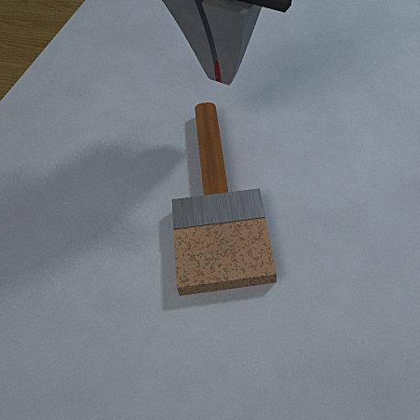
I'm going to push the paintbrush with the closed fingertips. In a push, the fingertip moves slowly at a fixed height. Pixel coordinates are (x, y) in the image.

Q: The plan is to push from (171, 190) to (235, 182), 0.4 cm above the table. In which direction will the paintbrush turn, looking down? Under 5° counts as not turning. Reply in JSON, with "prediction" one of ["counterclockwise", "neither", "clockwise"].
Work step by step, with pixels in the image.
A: In the image, it goes mostly right.
The center of mass is at (217, 206).
The push's line passes above the center of mass.
Pushing right, above the center of mass, turns it clockwise.
Answer: {"prediction": "clockwise"}
